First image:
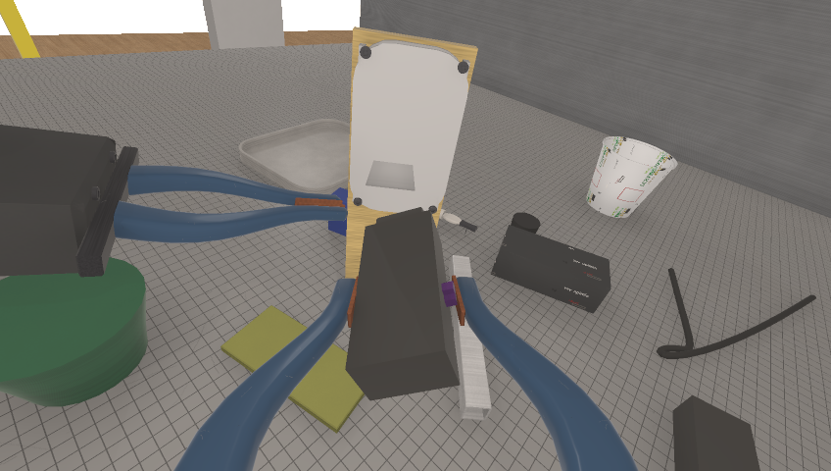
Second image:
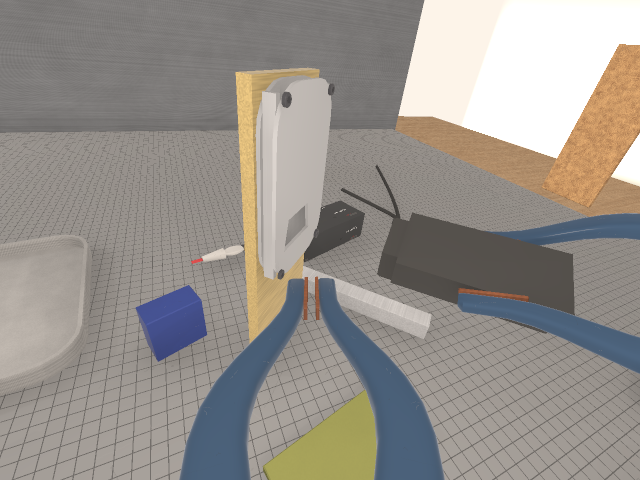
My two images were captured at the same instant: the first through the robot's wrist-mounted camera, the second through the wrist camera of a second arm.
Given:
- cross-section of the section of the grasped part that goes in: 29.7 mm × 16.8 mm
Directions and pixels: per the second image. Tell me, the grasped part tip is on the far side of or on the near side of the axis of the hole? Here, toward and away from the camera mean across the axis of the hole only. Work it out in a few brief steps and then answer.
The second image: tip at (386, 243), hole at (297, 225)
The first image: tip at (404, 225), hole at (391, 175)
Let g be the gap along the axis, d the offset away from the second image's camera, and s the offset downward in the second image
s ≈ -4.0 mm
In the second image it looks 46.0 mm out along the axis: 0.94 g + 0.35 d = 46.0
In the first image it looks 7.3 mm across the axis (right is positive): 0.81 d - 0.58 s = 7.3
Solving: g = 46.6 mm, d = 6.1 mm
=> far side
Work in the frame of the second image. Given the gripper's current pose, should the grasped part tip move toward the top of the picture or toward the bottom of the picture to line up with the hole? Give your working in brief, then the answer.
Tip at (386, 243), hole at (297, 225)
Gap along the axis ≈ 46.9 mm
Pushed straight in, it lands at (303, 219)
Its miss has a component of 7.4 px toward the top of the picture
Scale that way ≈ 1.84 px/mm
Offset = 7.4 / 1.84 = 4.0 mm
=> down
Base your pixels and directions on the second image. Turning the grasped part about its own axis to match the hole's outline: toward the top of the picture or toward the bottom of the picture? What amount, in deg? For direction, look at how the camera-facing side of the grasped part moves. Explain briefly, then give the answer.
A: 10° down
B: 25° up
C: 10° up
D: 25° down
Across its tip, its midline runs from (378, 265) to (393, 223)
Matched to the hole, that would run from (380, 257) to (391, 231)
So it's rolled about 25° toward the bottom of the picture
=> B
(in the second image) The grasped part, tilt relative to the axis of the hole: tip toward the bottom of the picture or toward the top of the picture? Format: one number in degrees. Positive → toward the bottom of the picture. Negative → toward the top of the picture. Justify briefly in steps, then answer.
Tip at (386, 243)
50 mm back along its center line: (491, 274)
If it were straight, that would be at (491, 274)
The difference has a component of 0.0 px toward the bottom of the picture
At about 2.15 px/mm, that's 0.0 / 2.15 = 0.0 mm
Its tail end leans asin(0.0 / 50) = 0° that way
=> 0
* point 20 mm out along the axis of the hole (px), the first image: (390, 194)
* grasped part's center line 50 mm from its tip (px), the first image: (404, 306)
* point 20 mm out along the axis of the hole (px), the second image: (332, 235)
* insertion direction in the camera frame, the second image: [-0.92, -0.29, 0.27]
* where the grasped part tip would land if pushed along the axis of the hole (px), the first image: (404, 177)
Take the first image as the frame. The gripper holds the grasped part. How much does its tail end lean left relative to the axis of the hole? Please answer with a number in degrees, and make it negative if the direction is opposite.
0
